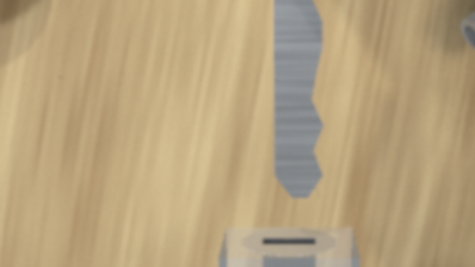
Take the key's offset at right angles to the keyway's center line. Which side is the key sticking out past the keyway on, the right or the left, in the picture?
right

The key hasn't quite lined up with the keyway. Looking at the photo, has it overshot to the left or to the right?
It has overshot to the right.

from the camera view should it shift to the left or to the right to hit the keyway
to the left
